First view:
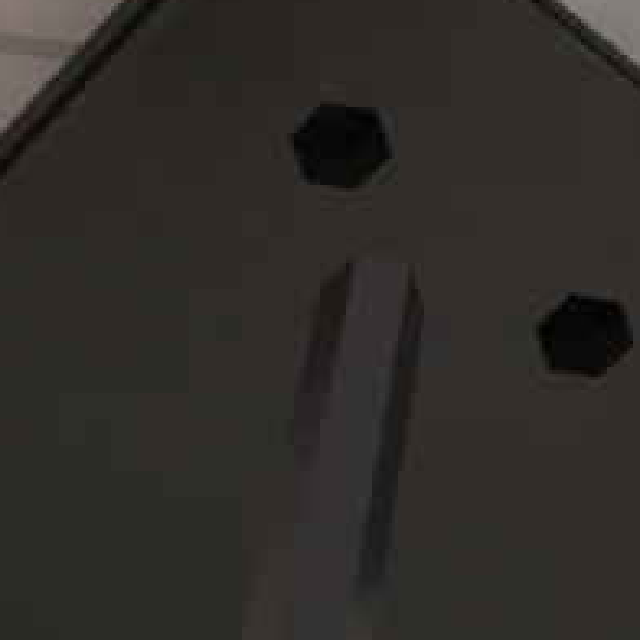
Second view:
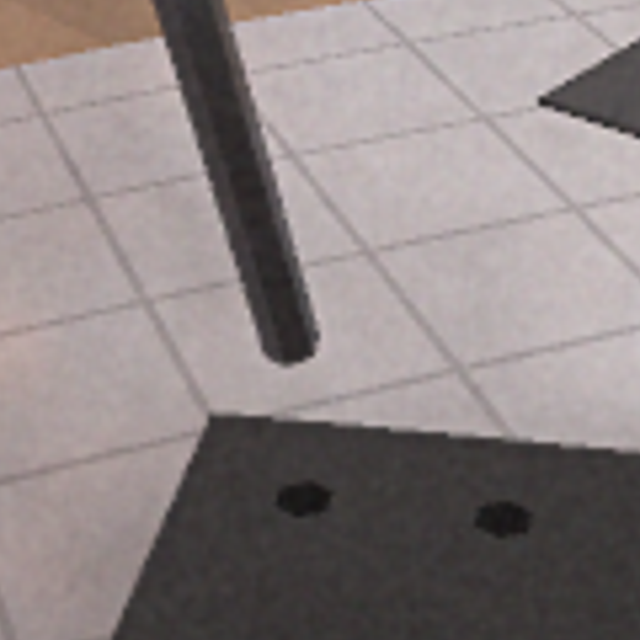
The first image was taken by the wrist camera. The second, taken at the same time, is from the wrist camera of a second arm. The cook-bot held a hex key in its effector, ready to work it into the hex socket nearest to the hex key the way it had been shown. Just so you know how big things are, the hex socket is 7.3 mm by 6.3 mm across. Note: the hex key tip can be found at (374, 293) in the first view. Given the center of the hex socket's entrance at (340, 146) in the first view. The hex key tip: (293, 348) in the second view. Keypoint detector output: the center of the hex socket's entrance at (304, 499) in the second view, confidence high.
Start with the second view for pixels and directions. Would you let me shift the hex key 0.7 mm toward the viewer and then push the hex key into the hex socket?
No. That move goes the wrong way. Swing the hex key's back end 10 degrees to the right and 10 degrees away from the viewer, pivoting on its tip. Shift the hex key 0.7 mm away from the viewer. Then push it straight in.
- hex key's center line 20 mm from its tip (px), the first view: (339, 476)
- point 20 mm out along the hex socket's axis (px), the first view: (379, 274)
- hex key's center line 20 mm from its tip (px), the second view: (252, 212)
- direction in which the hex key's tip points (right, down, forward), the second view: [0.20, 0.63, 0.75]
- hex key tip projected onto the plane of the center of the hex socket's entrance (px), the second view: (302, 503)
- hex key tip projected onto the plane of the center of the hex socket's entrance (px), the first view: (333, 153)
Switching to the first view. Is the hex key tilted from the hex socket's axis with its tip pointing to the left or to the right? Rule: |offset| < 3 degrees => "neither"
right
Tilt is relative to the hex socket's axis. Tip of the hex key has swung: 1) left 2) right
2
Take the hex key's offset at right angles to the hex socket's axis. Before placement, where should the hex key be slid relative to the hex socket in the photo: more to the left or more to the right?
It should be slid more to the right.
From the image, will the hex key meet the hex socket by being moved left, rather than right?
No
